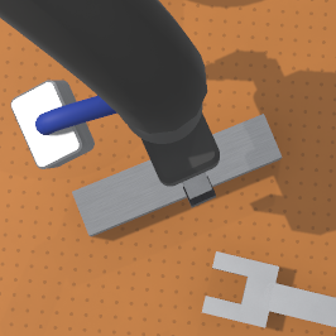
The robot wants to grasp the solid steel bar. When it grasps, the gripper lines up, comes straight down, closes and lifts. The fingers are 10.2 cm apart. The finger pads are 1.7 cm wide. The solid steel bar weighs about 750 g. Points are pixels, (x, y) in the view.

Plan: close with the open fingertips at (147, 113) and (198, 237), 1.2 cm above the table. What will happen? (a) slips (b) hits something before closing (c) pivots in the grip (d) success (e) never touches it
d
